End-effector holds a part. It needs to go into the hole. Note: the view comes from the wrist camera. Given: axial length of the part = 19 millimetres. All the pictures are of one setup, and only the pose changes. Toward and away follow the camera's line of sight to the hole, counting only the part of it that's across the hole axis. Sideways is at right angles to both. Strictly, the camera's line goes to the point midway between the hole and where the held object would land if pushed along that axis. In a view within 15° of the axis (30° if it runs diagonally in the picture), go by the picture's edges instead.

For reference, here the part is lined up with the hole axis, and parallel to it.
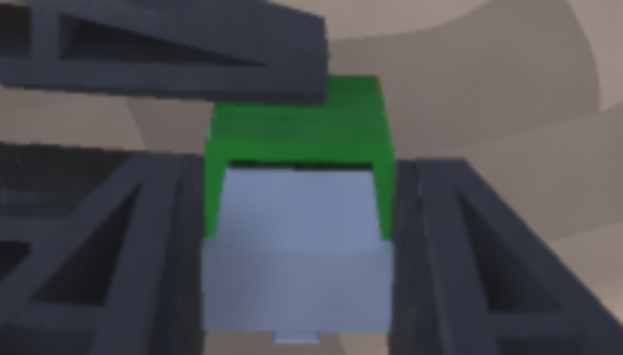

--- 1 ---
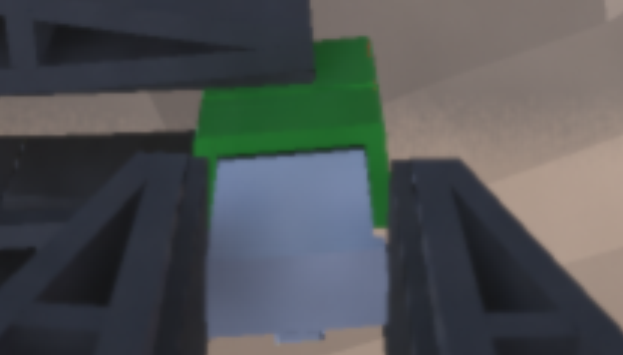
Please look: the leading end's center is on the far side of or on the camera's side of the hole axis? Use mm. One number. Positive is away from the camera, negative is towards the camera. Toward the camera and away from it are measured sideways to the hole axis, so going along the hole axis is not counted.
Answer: 0.2

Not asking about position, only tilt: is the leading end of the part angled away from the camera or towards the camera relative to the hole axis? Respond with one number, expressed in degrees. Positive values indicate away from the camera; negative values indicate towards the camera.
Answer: 0

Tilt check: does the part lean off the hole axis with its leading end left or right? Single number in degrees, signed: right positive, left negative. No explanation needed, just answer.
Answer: 0

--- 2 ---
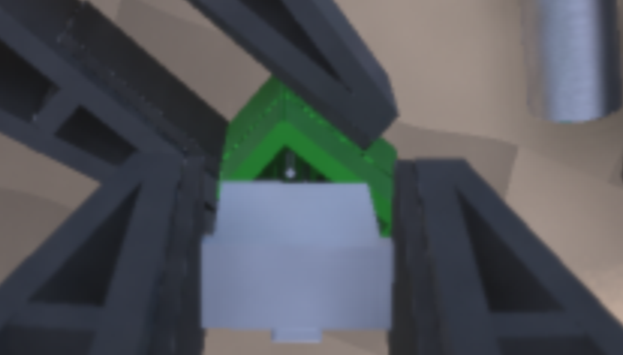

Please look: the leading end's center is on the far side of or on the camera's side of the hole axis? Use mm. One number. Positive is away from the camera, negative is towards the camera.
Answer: -3.6

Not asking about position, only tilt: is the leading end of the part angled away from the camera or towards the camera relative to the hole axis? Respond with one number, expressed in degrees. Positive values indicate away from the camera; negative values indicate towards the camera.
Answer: 4

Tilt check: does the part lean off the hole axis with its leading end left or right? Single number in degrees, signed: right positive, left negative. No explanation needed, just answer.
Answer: -1

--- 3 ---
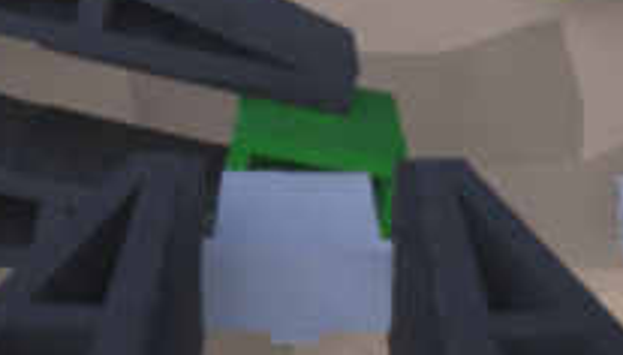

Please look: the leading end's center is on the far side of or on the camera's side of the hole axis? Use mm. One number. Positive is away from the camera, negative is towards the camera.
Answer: -1.8

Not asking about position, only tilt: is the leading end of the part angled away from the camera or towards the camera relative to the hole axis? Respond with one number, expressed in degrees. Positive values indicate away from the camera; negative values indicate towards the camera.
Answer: 1

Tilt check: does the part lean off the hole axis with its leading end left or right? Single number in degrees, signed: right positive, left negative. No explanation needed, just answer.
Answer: -1

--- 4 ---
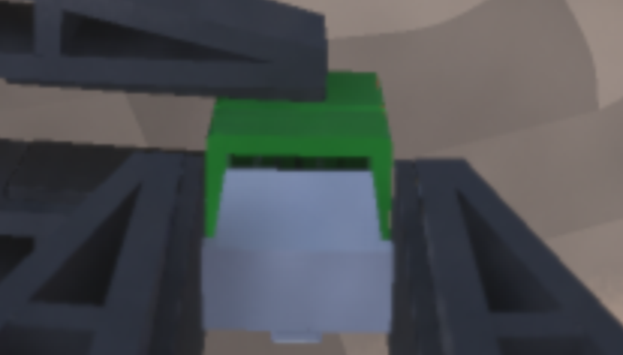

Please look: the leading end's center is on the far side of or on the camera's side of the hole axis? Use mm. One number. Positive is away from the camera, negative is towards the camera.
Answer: 0.0

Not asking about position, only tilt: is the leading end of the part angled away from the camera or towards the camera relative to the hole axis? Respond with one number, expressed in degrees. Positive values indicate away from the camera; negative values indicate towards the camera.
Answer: 0

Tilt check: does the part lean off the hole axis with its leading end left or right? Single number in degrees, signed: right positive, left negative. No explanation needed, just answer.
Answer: 0

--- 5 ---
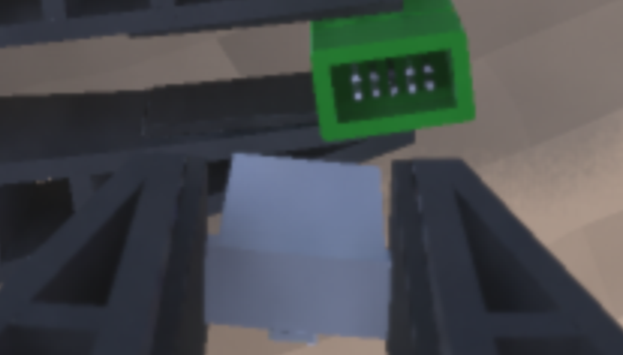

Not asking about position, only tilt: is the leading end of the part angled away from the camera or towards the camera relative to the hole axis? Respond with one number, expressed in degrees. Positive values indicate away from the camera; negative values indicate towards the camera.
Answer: -2

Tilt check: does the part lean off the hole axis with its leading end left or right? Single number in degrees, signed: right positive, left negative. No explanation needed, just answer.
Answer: 2

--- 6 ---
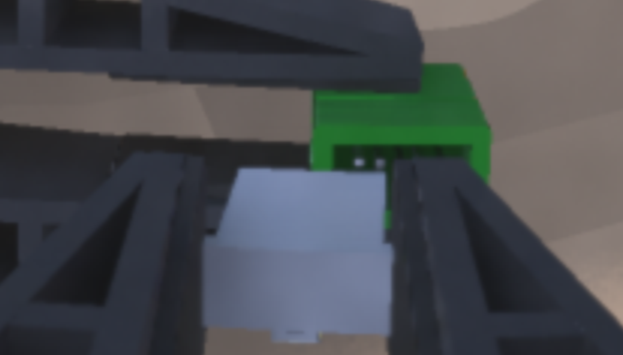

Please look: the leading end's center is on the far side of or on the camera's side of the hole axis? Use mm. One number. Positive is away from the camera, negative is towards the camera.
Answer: -1.6

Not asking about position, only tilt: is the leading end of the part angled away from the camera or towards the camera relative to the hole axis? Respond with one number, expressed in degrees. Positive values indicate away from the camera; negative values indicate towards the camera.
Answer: 0

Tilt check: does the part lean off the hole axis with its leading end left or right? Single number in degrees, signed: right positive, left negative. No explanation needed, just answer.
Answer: 4

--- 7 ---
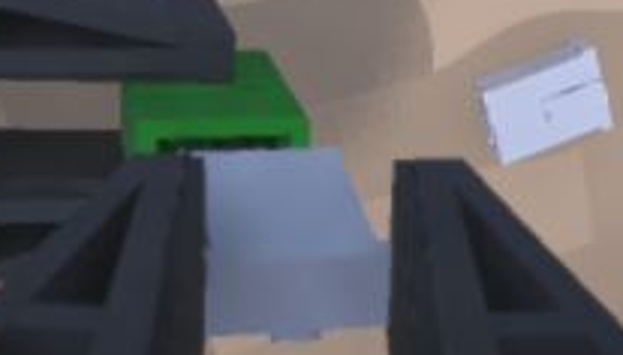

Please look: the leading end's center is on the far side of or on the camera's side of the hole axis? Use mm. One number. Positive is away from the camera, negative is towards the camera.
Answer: -2.8

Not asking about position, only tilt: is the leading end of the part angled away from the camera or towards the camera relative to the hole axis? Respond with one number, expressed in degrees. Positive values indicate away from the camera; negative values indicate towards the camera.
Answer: -5

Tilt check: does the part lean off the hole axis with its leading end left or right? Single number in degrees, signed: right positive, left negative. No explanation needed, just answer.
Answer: 4
